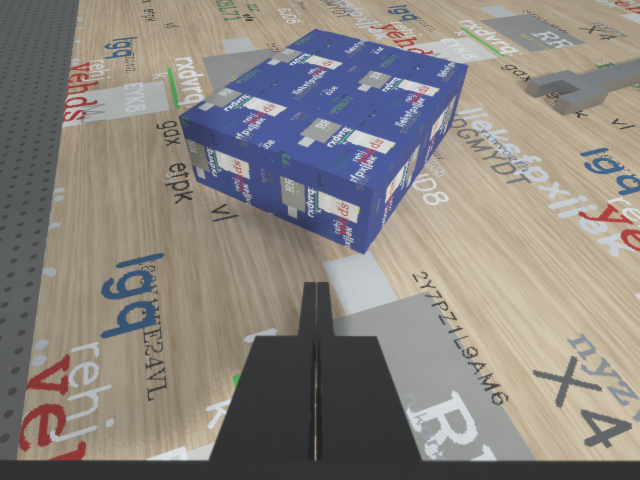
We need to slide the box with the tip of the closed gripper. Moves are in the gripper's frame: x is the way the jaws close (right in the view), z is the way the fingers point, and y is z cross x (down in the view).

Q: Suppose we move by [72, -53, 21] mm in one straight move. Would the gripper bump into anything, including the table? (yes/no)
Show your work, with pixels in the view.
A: Path of the gripper's tip: [316, 303] to [475, 177]
Height above the table: 9 mm to 37 mm
Nothing is in the way.
Answer: no
